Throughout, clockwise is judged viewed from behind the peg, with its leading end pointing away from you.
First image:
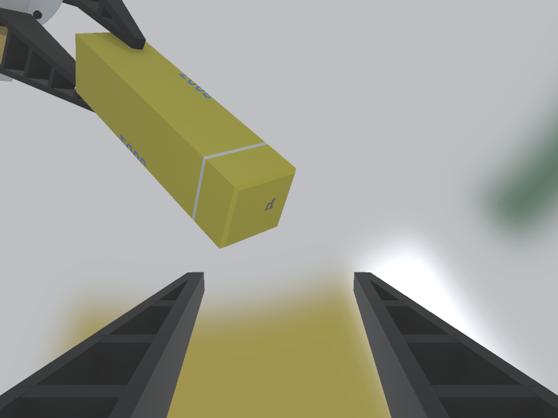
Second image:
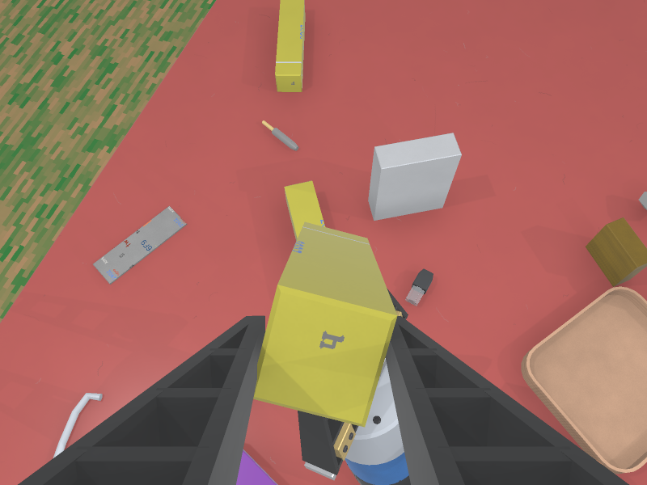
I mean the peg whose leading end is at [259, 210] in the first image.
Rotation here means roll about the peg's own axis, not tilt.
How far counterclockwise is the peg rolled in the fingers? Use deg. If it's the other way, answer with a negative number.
-15
